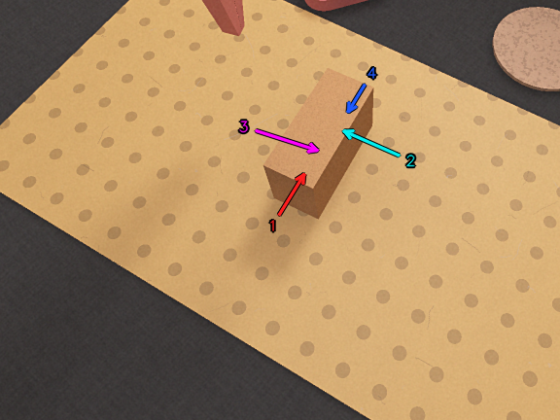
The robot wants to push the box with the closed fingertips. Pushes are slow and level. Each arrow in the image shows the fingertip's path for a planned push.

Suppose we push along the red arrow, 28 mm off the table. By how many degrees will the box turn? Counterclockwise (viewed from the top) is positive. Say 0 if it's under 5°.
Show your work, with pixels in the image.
The push goes from (279, 214) to (303, 174).
In the image, it goes mostly up.
The center of mass is at (323, 143).
The push's line passes through the center of mass.
Pushing up, through the center of mass, slides it with almost no turn.
Answer: 0
